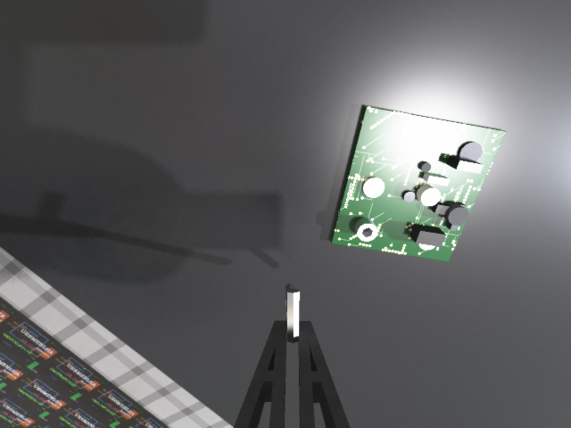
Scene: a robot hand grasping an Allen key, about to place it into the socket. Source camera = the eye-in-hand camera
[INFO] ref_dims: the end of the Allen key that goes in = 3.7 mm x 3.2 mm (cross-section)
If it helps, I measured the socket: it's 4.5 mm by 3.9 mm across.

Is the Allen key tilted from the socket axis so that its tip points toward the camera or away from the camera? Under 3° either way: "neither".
away
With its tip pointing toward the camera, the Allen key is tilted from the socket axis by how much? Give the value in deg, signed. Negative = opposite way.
-16
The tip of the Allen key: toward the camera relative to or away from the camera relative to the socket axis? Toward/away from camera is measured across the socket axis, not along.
away
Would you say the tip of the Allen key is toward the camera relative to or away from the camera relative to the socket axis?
away
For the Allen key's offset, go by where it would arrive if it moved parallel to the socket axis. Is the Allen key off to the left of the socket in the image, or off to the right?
It's off to the left.
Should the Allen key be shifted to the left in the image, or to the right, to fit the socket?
It should be shifted to the right.
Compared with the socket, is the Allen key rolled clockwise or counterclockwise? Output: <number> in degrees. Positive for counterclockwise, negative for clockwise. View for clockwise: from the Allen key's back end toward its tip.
10
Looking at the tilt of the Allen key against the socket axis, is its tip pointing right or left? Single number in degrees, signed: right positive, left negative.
-6
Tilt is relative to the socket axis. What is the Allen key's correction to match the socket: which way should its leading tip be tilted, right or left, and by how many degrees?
Right, 6 degrees
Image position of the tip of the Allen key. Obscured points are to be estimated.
(289, 287)
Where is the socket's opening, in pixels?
(367, 232)
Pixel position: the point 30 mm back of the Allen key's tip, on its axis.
(292, 323)
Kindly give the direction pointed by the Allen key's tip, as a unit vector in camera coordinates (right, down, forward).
[-0.01, -0.12, 0.99]
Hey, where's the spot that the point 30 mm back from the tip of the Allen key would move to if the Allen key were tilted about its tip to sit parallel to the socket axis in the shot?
(288, 347)
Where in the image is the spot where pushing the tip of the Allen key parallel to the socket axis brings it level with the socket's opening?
(289, 279)
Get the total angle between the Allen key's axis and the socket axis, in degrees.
16°
